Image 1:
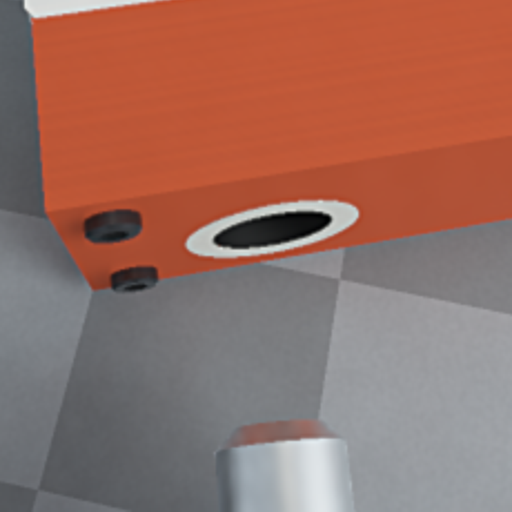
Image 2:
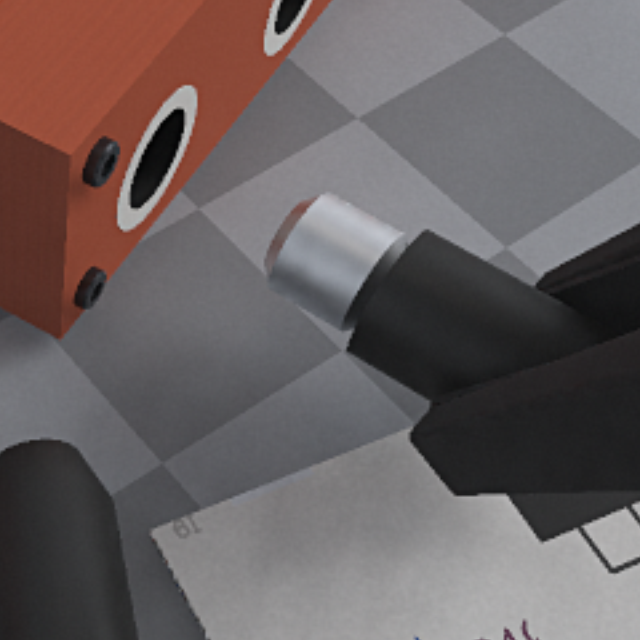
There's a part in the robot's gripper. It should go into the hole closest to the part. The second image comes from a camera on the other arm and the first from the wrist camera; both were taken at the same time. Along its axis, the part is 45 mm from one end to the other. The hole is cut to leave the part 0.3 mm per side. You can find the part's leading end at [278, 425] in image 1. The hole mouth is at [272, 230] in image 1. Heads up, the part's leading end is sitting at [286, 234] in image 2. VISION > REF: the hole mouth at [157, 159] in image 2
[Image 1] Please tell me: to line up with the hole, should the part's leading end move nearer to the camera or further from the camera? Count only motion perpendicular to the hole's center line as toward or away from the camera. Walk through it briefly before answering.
Image 1: tip at [278, 425], hole at [272, 230]
Image 2: tip at [286, 234], hole at [157, 159]
Let g be the gap along the axis, d the offset away from image 1's camera, and s the offset to the right in image 1
s ≈ -3.0 mm
In image 1 it looks 18.6 mm out along the axis: 0.97 g + 0.25 d = 18.6
In image 2 it looks 1.3 mm across the axis (down is positive): 0.61 d - 0.79 s = 1.3
Solving: g = 19.6 mm, d = -1.8 mm
Answer: Further

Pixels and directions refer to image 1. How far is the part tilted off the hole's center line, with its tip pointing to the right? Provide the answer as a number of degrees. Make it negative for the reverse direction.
+5

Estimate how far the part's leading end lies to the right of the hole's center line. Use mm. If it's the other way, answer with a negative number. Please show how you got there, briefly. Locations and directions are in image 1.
Tip at [278, 425], hole at [272, 230]
Gap along the axis ≈ 19.7 mm
Pushed straight in, it lands at [245, 231]
Its miss has a component of 27.0 px to the left
Scale that way ≈ 9.09 px/mm
Offset = 27.0 / 9.09 = 3.0 mm
Answer: -3.0
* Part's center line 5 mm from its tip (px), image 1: [283, 481]
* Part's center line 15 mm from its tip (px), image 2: [395, 296]
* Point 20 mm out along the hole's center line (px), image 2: [298, 226]
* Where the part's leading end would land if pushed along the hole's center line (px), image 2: [145, 166]
